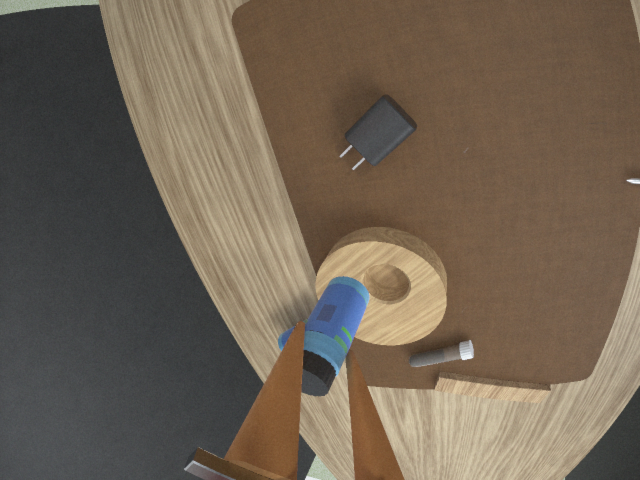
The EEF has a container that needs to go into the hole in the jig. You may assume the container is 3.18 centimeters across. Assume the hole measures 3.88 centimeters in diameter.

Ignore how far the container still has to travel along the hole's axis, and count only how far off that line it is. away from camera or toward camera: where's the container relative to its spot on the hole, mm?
toward camera, 10.6 mm
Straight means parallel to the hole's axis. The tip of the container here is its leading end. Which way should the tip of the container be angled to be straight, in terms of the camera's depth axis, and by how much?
Away from the camera, 3.5°
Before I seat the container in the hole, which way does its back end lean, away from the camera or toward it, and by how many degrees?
Away from the camera, by 3.5 degrees.
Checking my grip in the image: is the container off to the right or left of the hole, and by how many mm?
Left, 24.5 mm
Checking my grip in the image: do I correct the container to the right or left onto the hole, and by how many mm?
Right, 24.5 mm
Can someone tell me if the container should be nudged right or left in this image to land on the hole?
It should be nudged right.
